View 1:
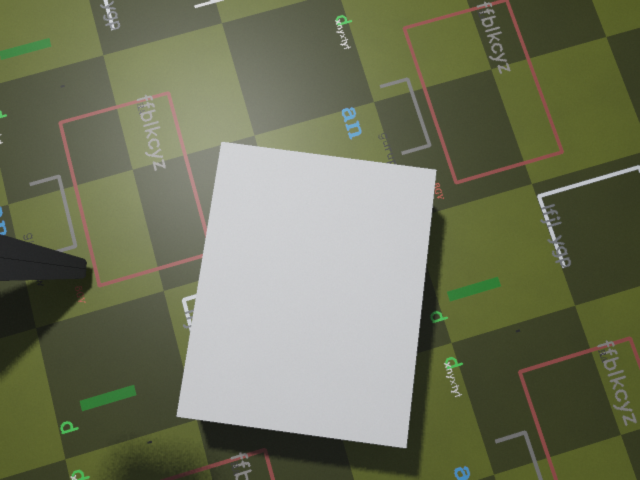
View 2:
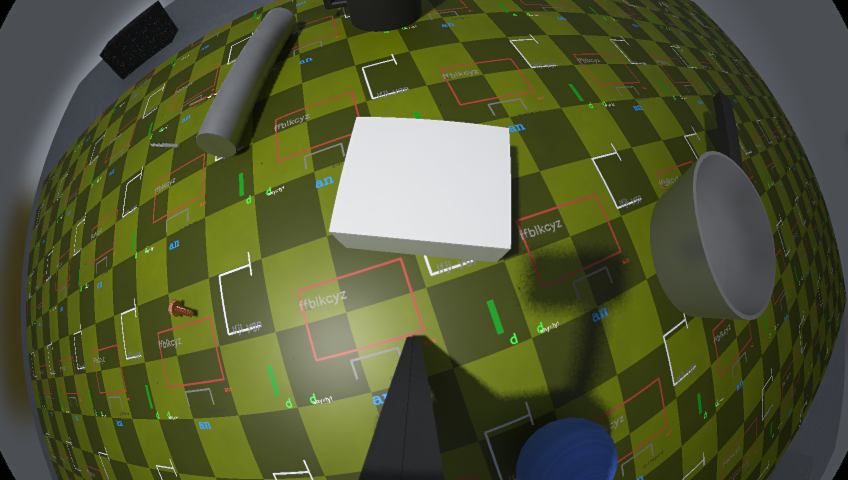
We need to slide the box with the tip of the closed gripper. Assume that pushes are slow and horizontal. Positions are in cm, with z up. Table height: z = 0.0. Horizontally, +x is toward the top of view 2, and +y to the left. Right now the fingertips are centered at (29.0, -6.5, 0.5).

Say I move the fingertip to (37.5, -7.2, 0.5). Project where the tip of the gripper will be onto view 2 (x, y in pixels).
(424, 212)

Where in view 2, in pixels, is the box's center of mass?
(426, 186)

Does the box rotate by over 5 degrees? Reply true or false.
false

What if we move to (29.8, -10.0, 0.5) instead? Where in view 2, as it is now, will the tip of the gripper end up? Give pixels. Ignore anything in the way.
(469, 327)

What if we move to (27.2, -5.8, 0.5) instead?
(402, 367)

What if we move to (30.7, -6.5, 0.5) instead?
(413, 313)

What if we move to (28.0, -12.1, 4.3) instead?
(518, 360)
